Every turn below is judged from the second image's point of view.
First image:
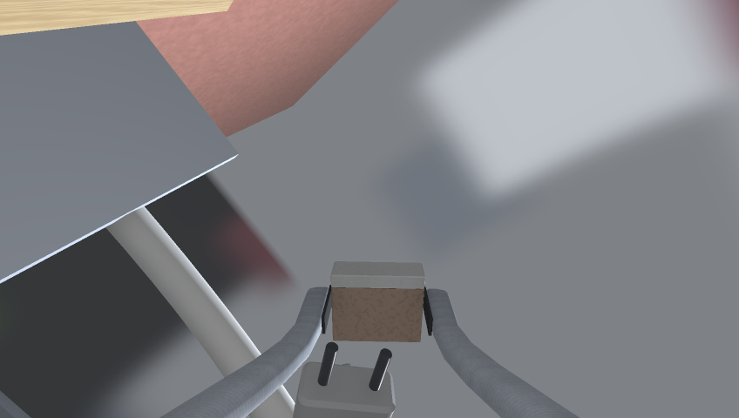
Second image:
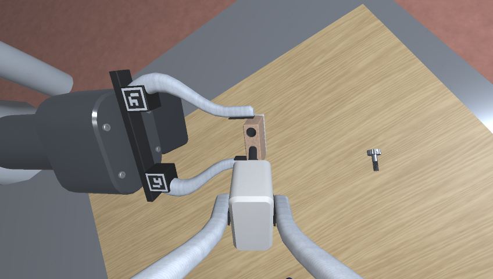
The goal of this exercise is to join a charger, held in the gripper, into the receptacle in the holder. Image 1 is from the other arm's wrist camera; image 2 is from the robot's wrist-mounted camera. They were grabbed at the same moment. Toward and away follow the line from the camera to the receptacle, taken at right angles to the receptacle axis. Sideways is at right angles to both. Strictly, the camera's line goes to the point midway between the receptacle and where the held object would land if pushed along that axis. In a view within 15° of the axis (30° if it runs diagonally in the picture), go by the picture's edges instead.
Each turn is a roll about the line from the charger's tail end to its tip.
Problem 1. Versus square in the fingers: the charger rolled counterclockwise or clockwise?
counterclockwise
